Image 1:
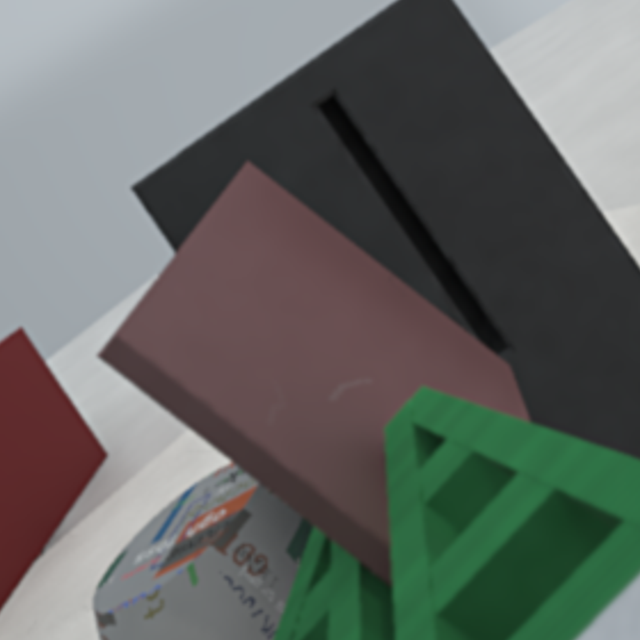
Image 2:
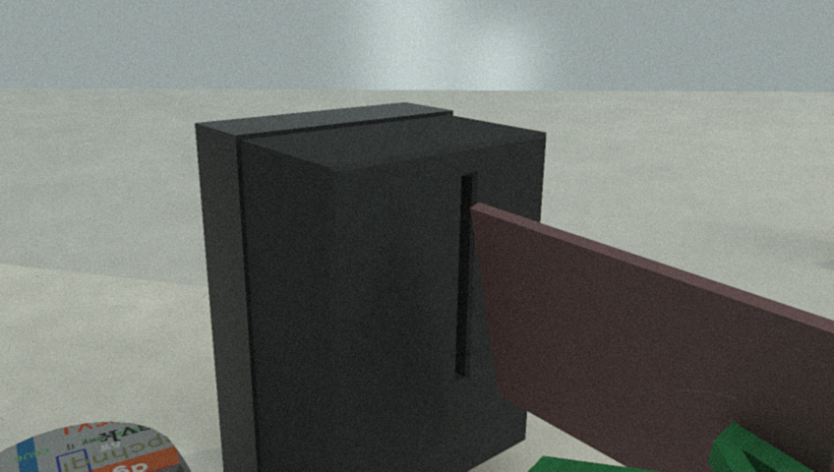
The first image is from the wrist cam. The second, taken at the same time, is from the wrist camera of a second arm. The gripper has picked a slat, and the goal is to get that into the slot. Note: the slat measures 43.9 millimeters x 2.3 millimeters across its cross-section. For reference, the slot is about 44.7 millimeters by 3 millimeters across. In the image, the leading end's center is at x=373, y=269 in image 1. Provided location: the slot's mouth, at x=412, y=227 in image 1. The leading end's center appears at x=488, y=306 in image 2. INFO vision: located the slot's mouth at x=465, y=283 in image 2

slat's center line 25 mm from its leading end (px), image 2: x=604, y=359
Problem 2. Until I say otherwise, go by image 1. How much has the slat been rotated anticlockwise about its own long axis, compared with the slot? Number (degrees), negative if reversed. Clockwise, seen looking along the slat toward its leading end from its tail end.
+17
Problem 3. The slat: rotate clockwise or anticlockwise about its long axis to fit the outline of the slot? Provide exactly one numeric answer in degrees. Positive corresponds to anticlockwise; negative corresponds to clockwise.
-17
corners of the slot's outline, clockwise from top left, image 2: x=463, y=176, x=475, y=174, x=467, y=378, x=456, y=383
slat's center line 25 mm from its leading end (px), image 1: x=373, y=342
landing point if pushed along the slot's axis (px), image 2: x=445, y=287
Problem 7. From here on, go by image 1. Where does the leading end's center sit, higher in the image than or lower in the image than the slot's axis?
lower
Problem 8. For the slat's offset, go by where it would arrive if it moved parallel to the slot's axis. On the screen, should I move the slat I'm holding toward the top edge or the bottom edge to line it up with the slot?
top
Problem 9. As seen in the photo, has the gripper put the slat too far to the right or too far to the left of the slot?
It has put it too far to the left.
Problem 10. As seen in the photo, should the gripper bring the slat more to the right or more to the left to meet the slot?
It should bring it more to the right.
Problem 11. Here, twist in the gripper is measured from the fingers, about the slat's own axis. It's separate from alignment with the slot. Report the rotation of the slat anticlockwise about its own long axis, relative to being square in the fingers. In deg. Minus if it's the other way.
0
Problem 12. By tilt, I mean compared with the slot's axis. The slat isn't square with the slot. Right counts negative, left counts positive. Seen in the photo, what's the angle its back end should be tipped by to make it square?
4°
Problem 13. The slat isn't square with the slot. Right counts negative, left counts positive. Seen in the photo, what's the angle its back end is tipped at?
-4°
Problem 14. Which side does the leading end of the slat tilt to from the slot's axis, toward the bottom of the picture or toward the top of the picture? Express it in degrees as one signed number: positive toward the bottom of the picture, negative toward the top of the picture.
-1
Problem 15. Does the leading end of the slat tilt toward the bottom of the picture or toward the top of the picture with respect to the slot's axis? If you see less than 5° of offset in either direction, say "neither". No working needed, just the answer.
neither
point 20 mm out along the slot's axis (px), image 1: x=408, y=267
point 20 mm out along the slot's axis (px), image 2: x=541, y=314
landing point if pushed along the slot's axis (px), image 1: x=378, y=245
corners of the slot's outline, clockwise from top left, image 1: x=316, y=106, x=333, y=94, x=509, y=349, x=492, y=360
